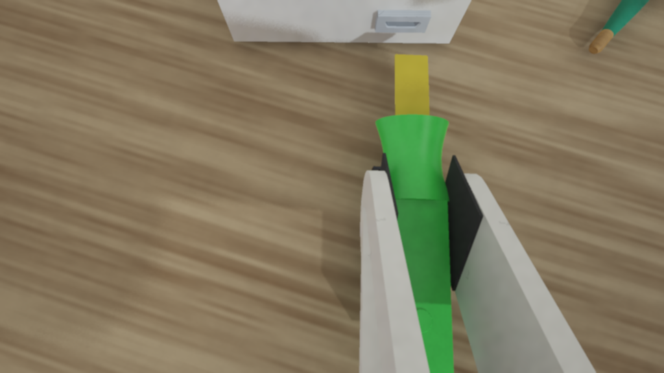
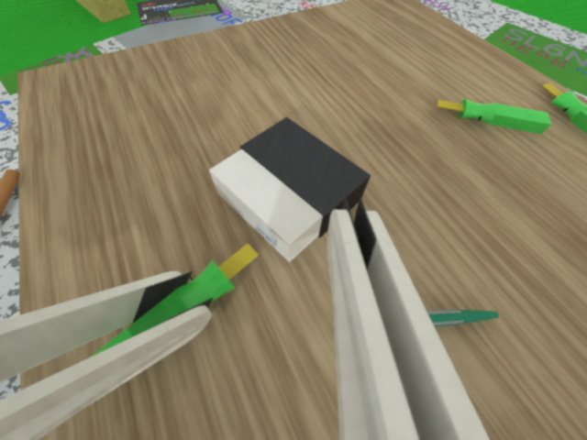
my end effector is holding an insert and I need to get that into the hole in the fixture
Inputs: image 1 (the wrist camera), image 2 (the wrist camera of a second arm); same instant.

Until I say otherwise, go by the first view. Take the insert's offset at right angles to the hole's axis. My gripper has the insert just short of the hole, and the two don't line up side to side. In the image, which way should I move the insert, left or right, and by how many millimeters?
Left, 2 mm
